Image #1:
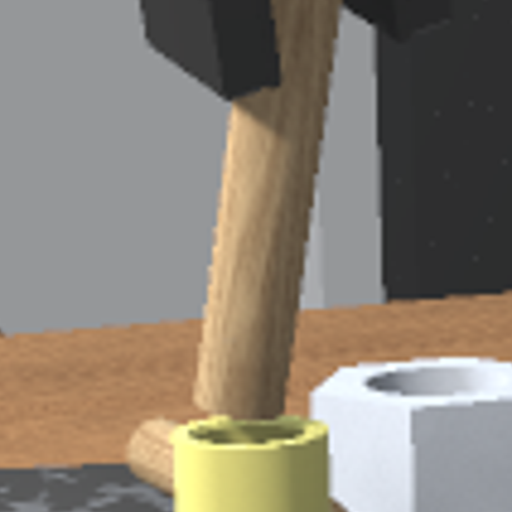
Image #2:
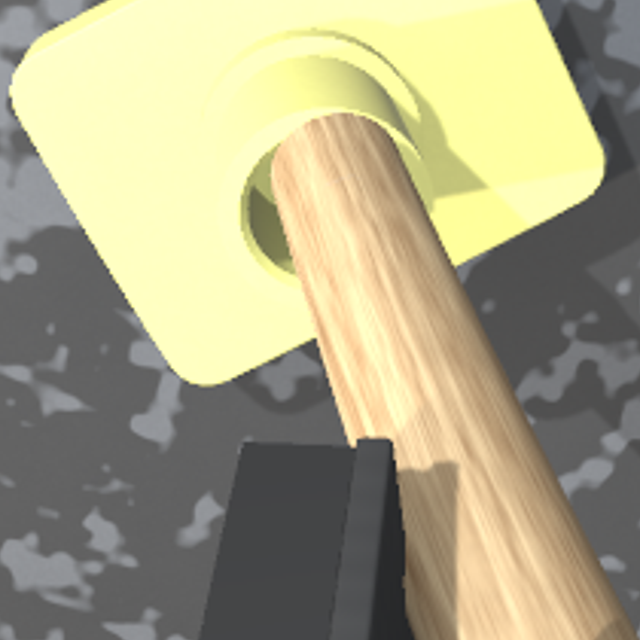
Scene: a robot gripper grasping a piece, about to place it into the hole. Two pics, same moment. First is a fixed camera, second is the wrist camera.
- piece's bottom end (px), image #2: (335, 170)
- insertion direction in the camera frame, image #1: [0.02, 0.96, 0.26]
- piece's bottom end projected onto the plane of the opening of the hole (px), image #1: (240, 423)
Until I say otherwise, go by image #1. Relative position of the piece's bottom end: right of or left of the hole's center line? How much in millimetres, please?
left, 1.3 mm
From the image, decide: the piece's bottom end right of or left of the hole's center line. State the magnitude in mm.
left, 1.3 mm
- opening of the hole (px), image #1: (250, 430)
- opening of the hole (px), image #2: (327, 212)
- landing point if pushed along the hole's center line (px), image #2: (333, 161)
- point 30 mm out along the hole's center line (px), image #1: (239, 201)
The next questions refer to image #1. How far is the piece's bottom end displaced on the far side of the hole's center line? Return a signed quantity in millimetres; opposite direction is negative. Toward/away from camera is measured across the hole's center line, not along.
+4.9
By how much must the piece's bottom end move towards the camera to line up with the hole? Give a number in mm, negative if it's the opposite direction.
+4.9
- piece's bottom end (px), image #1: (239, 404)
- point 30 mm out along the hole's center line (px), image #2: (365, 362)
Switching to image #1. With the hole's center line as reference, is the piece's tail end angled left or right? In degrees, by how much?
right, 9.8 deg
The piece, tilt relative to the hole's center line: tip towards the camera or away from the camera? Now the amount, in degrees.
away, 9.1 deg
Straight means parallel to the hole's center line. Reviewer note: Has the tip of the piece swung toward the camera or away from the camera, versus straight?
The tip has swung 9.1° away from the camera.
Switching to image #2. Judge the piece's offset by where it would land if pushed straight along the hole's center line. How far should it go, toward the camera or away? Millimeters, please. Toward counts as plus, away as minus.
-4.7 mm
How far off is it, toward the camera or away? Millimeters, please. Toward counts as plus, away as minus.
+4.7 mm
